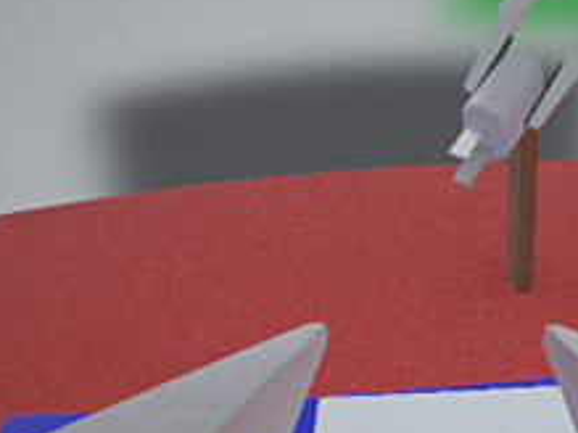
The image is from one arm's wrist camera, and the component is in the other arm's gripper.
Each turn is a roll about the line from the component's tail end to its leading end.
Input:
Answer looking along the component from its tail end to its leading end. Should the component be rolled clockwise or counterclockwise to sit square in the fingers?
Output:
Counterclockwise
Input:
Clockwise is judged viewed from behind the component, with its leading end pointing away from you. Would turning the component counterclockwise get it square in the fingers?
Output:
Yes
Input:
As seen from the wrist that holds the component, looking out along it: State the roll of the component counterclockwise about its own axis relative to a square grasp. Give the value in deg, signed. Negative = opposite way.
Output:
-18.7
